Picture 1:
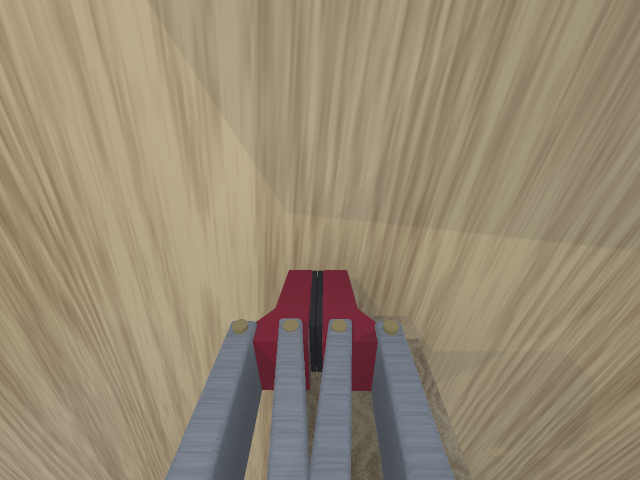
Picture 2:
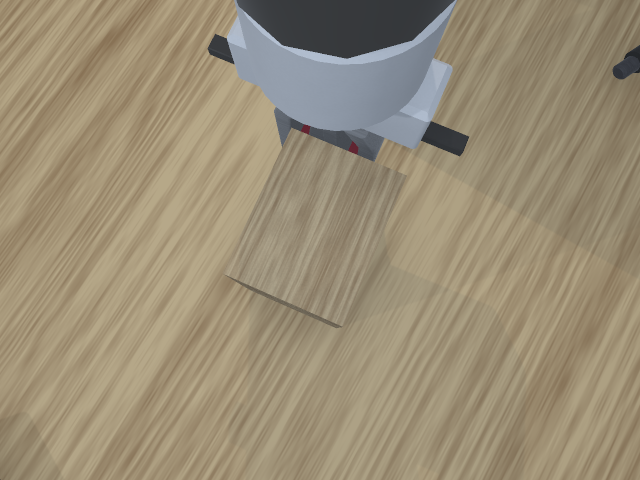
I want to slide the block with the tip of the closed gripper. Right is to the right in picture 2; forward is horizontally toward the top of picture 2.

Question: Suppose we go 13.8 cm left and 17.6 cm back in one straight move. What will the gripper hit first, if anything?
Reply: The block
